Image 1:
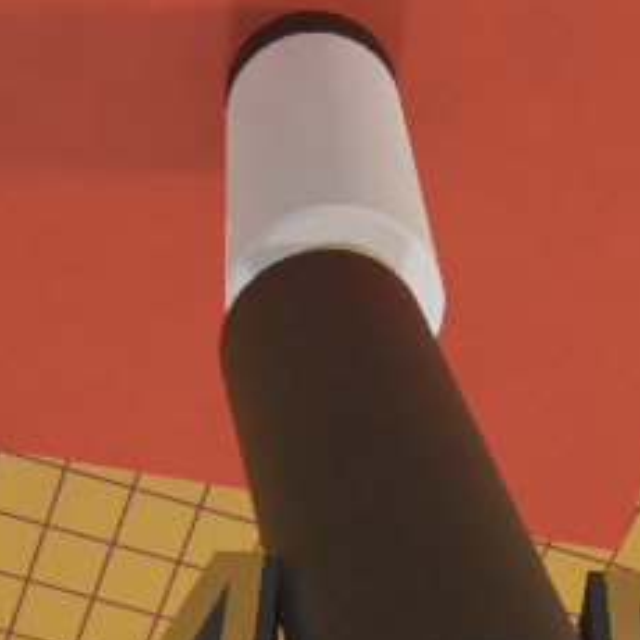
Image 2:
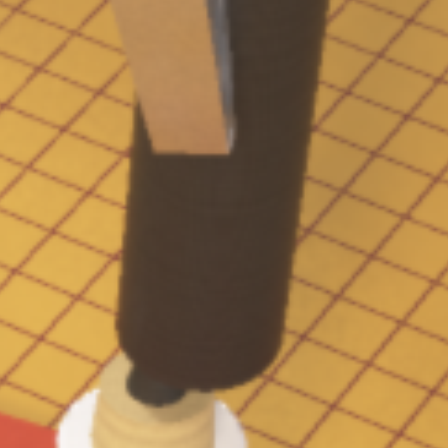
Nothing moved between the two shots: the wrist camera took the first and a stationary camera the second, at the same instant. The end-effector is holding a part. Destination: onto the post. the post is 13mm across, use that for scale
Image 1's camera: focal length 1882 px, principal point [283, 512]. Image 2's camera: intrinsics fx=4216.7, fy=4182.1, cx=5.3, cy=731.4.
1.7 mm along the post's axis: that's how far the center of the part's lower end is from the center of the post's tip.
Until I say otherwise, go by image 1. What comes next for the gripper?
Tilt the part's tail end 6° left, pivoting on its leading end. Move the part 1 mm right and 4 mm farther from the camera. Then slide it straight on.
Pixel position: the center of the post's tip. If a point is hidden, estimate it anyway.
[342, 374]
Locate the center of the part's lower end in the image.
[322, 344]
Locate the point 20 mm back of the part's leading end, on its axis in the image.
[362, 459]
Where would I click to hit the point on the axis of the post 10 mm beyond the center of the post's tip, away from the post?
[348, 432]
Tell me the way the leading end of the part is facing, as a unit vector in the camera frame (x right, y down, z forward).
[-0.13, -0.49, 0.86]
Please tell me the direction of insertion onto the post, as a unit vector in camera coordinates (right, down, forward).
[-0.02, -0.52, 0.85]
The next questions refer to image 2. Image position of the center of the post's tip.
[159, 348]
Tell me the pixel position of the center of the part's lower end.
[199, 330]
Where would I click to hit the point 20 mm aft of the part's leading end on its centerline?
[214, 195]
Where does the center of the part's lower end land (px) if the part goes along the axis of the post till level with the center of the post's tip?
[198, 342]
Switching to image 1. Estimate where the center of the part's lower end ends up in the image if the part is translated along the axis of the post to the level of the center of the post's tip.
[321, 335]
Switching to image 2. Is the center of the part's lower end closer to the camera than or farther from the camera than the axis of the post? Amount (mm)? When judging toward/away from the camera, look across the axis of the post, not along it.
1 mm farther
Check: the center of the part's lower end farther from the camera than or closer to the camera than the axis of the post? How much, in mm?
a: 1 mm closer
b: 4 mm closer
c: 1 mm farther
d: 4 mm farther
c
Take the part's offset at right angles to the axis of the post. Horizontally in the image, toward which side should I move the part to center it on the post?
The left.
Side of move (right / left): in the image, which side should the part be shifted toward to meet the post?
Left
